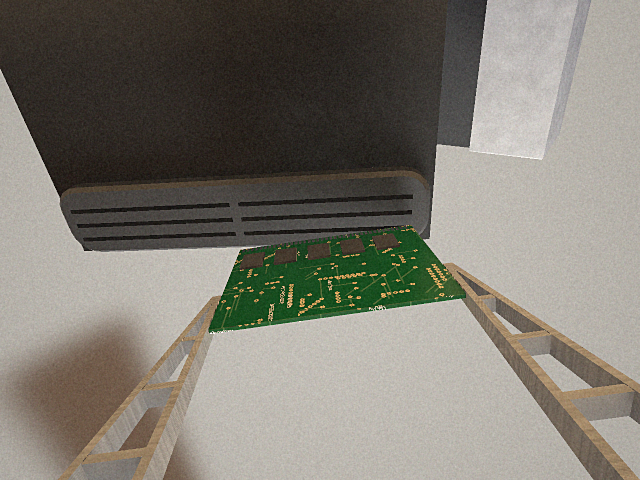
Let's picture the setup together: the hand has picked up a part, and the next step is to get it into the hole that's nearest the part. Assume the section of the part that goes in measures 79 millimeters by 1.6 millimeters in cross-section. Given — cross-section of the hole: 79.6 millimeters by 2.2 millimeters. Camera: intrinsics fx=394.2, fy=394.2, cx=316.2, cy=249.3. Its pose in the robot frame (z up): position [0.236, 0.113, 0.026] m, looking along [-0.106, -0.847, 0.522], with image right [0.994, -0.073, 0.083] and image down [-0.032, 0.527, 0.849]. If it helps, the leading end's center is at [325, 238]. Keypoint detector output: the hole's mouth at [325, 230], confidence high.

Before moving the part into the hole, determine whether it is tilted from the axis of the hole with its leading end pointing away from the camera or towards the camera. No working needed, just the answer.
Away

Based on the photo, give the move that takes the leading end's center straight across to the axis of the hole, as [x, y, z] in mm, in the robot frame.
[-0.1, 0.0, -0.2]

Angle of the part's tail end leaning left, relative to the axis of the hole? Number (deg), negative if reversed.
-5

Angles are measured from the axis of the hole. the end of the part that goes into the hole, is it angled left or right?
left

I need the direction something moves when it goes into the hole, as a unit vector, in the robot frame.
[0.00, -1.00, 0.00]

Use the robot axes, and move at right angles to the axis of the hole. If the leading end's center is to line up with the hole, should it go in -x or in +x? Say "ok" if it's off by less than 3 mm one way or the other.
ok

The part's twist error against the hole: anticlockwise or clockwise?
The twist error is anticlockwise.

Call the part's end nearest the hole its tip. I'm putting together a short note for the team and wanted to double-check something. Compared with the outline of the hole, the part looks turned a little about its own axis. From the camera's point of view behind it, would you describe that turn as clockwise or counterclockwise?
Counterclockwise

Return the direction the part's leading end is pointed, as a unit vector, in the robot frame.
[-0.12, -0.98, 0.16]

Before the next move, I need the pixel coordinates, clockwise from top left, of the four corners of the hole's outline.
[246, 231], [408, 225], [408, 229], [247, 235]

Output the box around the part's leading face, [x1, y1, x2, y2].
[244, 225, 407, 252]

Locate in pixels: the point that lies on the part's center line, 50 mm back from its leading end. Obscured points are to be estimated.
[332, 289]

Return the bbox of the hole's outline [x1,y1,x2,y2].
[246, 225, 408, 235]

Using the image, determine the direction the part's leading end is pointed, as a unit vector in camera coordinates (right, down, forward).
[-0.03, -0.37, 0.93]

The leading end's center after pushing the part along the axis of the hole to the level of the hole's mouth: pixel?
[326, 230]

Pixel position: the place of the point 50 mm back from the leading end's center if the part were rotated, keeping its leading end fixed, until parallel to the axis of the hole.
[317, 310]
